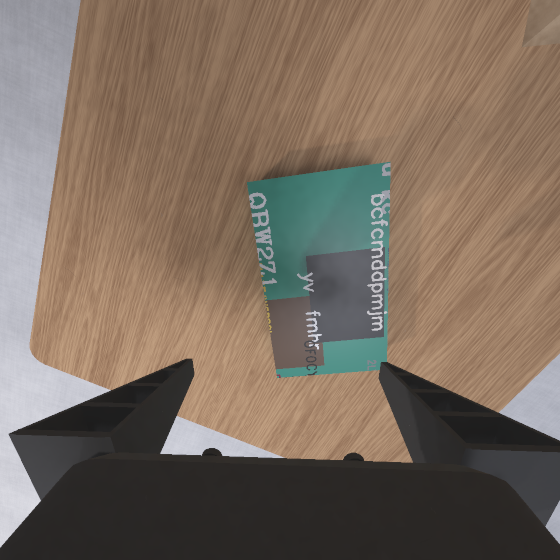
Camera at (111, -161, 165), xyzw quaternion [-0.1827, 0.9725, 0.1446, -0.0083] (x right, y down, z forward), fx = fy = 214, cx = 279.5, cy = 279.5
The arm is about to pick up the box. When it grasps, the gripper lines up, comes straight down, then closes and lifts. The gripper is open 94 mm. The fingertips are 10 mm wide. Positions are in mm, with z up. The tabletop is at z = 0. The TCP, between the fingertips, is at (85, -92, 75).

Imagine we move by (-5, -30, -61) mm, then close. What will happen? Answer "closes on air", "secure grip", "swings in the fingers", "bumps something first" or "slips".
bumps something first
